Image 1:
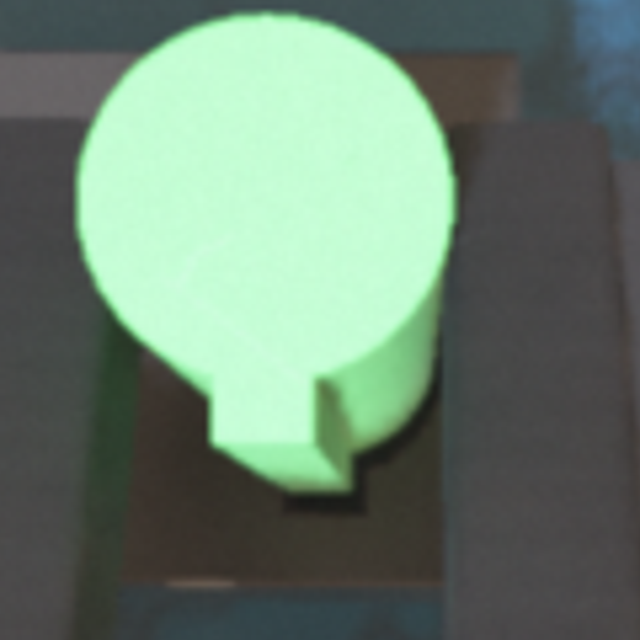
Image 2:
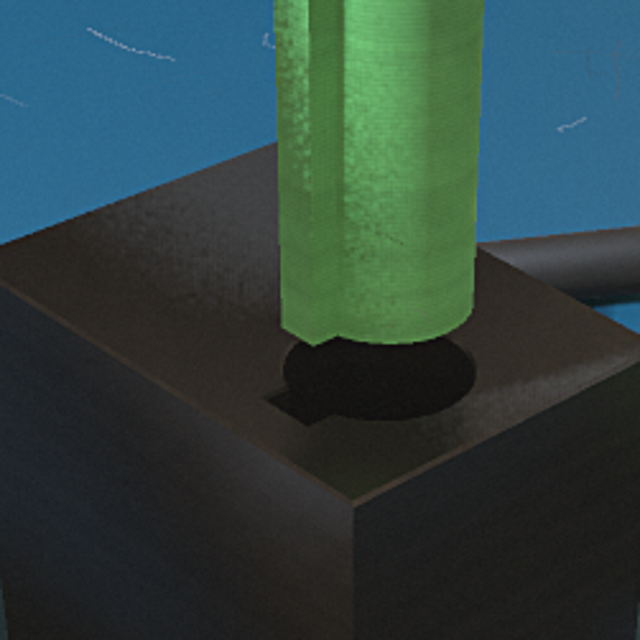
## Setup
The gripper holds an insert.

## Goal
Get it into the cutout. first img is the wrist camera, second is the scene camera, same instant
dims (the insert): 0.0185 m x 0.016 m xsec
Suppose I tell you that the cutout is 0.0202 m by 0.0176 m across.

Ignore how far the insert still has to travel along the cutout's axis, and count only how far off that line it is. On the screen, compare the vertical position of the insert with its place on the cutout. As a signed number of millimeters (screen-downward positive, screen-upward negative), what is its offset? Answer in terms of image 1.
-1 mm

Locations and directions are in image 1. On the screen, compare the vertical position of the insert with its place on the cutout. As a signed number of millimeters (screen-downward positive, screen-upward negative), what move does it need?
+1 mm
